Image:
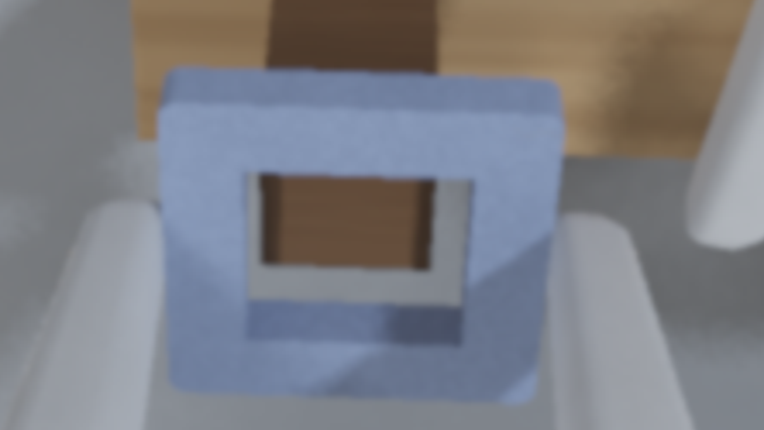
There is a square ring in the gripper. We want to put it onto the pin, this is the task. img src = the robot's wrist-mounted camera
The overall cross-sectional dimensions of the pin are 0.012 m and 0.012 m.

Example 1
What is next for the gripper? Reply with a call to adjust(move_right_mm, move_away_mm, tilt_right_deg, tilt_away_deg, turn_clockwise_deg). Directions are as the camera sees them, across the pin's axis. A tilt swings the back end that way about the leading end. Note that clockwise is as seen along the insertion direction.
adjust(-0.7, 0.0, 0, 0, 0)

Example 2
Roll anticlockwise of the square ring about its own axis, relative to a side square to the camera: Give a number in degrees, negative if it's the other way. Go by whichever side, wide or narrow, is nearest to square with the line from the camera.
0
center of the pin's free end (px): [346, 218]
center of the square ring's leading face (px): [357, 221]
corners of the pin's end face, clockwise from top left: [281, 166], [414, 170], [408, 269], [281, 264]
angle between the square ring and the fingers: 1 deg
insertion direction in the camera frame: [0.03, -0.63, 0.78]
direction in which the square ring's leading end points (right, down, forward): [0.03, -0.62, 0.78]

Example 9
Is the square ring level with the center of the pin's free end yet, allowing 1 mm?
yes
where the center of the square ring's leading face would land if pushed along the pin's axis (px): [357, 219]
